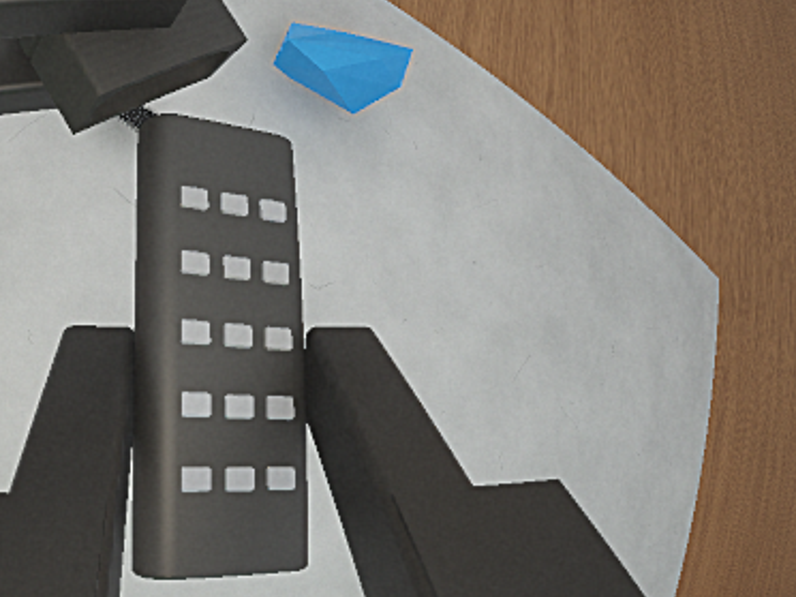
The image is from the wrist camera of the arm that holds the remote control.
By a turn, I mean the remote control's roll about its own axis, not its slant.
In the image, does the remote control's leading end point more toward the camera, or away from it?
away
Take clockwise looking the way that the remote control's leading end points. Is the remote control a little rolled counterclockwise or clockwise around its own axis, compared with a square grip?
clockwise
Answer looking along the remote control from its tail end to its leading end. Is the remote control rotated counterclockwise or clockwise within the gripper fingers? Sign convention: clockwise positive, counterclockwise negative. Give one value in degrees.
+19.9
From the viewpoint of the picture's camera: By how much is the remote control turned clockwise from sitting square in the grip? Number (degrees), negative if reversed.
+19.9
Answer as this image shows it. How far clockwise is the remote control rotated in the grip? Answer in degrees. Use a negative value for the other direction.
+19.9
